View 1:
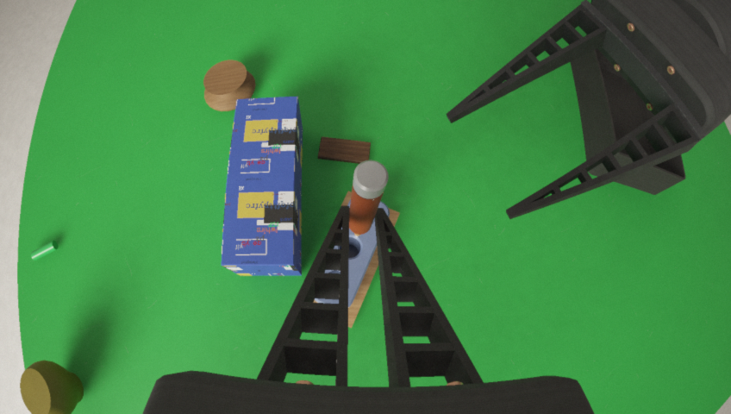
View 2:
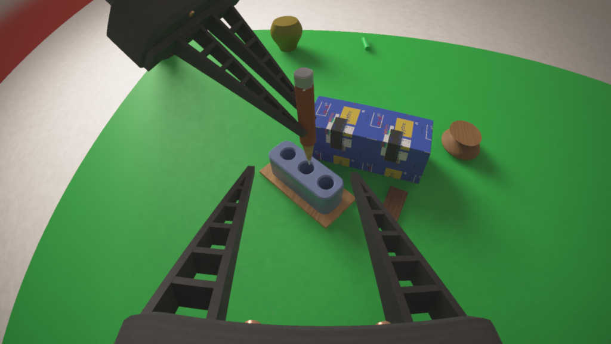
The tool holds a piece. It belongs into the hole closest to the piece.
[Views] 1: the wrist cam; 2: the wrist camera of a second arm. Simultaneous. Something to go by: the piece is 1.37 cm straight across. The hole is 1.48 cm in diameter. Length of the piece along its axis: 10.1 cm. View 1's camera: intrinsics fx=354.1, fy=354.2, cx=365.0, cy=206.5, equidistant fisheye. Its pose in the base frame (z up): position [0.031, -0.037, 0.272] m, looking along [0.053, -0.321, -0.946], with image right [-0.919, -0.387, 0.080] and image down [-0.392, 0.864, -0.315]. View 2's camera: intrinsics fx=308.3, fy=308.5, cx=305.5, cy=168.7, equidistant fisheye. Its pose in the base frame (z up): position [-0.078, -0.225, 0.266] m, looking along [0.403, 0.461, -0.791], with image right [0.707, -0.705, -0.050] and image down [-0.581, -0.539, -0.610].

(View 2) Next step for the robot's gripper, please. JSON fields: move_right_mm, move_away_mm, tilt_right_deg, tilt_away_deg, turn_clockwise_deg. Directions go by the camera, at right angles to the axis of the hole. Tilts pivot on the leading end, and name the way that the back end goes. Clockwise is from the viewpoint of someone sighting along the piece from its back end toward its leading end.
{"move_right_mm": -3.0, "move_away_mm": 5.6, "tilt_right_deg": 0, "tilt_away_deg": 0, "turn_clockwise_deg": 0}
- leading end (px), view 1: (356, 236)
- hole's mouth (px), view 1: (350, 247)
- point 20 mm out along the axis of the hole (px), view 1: (351, 240)
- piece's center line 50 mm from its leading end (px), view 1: (362, 213)
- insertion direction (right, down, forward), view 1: [-0.08, 0.31, 0.95]
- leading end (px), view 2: (309, 164)
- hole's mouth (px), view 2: (306, 167)
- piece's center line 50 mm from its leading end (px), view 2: (306, 125)
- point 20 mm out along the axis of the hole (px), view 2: (305, 153)
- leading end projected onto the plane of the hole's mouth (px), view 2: (310, 171)
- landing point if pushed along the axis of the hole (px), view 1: (355, 239)
